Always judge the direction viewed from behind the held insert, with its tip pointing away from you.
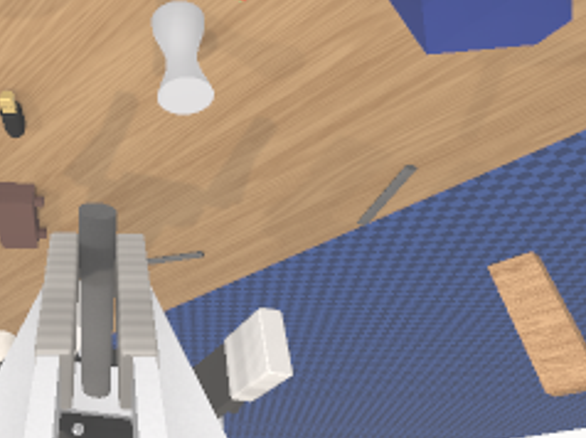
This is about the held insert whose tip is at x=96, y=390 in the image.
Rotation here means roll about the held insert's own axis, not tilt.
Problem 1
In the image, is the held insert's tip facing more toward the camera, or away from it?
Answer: Away
